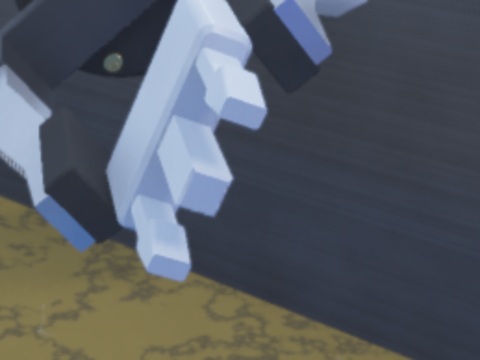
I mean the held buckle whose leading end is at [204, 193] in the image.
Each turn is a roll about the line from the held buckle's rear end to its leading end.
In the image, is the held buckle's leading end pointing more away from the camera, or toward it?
Toward
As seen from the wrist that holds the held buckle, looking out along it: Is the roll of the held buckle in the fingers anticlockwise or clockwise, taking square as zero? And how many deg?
Clockwise, 28 degrees
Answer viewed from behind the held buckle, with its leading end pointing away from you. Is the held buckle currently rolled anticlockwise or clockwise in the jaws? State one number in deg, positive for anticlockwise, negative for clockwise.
-28
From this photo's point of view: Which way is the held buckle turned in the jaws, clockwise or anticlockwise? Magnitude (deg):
Anticlockwise, 28 degrees
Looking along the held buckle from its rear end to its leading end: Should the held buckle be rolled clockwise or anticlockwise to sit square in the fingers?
Anticlockwise
